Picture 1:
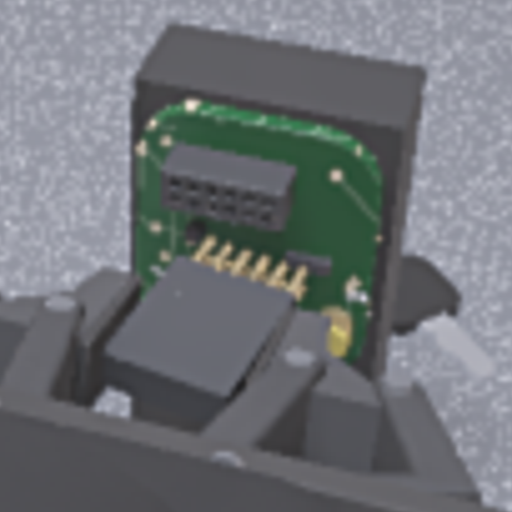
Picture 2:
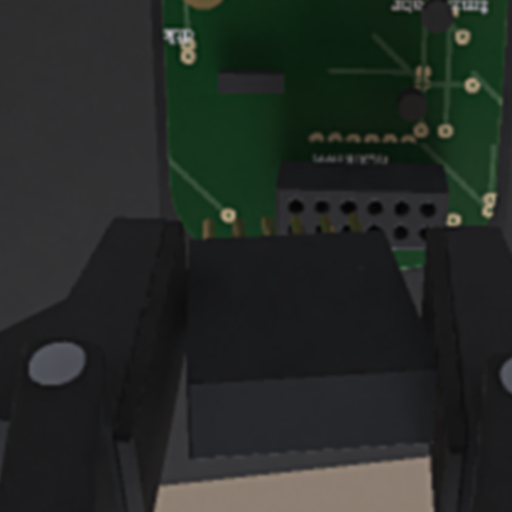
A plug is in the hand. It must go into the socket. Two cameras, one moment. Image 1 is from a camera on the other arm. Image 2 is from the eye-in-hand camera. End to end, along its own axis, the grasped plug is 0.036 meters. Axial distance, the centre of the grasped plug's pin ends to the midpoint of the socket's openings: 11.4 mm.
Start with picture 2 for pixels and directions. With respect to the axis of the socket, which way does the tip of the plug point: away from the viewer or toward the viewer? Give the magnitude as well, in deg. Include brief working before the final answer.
If it were straight, the plug would be seen about 27° from end-on
It's seen about 26° from end-on
Its tail end leans 27 - 26 = 1° toward the viewer, so its tip points away from the viewer
=> 1° away
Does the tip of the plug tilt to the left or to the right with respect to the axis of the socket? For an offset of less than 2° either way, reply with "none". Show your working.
Tip at [281, 234]
30 mm back along its center line: [308, 377]
If it were straight, that would be at [257, 381]
The difference has a component of 49.6 px to the right
At about 10.83 px/mm, that's 49.6 / 10.83 = 4.6 mm
Its tail end leans asin(4.6 / 30) = 9° that way, so its tip points to the left
=> left
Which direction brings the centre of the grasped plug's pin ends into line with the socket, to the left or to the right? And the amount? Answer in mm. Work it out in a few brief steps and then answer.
Tip at [281, 234], socket at [361, 219]
Gap along the axis ≈ 11.4 mm
Pushed straight in, it lands at [287, 195]
Its miss has a component of 75.5 px to the left
Scale that way ≈ 7.54 px/mm
Offset = 75.5 / 7.54 = 10.0 mm
=> 10.0 mm right
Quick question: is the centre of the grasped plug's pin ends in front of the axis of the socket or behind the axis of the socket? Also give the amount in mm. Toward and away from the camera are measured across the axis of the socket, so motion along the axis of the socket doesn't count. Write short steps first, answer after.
Picture 2: tip at [281, 234], socket at [361, 219]
Picture 1: tip at [255, 264], socket at [220, 201]
Let g be the gap along the axis, d the offset away from picture 2's camera, and s the offset to the right in picture 2
s ≈ -10.0 mm
In picture 2 it looks 1.7 mm out along the axis: 0.43 g + 0.9 d + 0.08 s = 1.7
In picture 1 it looks 7.1 mm out along the axis: 0.63 g - 0.75 d + 0.21 s = 7.1
Solving: g = 11.4 mm, d = -2.7 mm
=> 2.7 mm in front
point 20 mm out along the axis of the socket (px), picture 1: [187, 267]
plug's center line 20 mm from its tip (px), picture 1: [206, 333]
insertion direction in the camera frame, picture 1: [0.31, -0.55, 0.77]
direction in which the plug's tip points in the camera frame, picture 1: [0.45, -0.53, 0.72]
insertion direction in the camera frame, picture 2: [0.05, -0.29, 0.96]
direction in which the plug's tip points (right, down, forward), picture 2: [-0.11, -0.27, 0.96]
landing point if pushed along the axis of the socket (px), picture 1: [272, 227]
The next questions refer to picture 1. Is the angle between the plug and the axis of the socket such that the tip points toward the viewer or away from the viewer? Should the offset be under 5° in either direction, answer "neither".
neither
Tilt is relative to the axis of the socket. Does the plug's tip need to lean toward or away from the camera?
It needs to lean away from the camera.
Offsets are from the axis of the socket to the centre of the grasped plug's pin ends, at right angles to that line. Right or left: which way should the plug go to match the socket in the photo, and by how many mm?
Left, 10.4 mm
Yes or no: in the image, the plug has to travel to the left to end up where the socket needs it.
Yes
